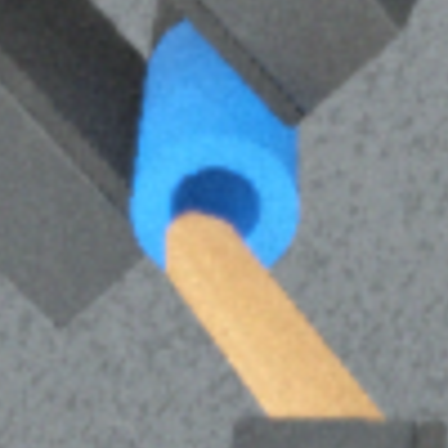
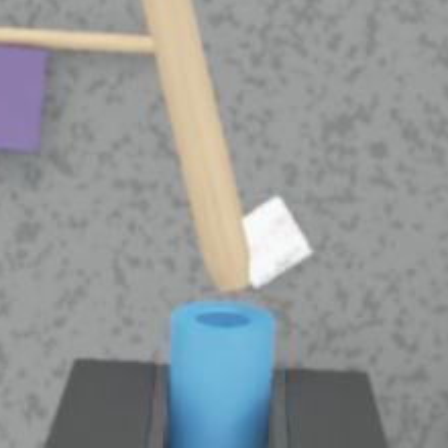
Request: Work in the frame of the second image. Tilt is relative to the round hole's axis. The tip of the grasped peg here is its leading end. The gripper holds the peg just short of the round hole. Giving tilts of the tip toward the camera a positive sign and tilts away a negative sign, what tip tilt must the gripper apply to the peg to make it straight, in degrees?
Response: -11°

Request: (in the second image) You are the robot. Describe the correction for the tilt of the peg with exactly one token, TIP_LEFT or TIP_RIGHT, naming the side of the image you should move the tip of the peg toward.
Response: TIP_LEFT

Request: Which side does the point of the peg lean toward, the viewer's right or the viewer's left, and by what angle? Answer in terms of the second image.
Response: The viewer's right, 16°

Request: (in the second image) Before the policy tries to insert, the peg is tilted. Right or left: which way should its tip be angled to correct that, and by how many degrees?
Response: Left, 16 degrees

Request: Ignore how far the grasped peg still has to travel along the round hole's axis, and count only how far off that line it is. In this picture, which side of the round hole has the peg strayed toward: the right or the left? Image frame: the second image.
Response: It has strayed toward the right.

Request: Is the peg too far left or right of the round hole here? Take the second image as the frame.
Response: right

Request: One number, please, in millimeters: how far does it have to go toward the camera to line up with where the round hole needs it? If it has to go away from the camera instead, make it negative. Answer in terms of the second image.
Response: -1.0 mm

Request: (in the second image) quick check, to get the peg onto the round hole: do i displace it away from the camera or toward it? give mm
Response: away from the camera, 1.0 mm
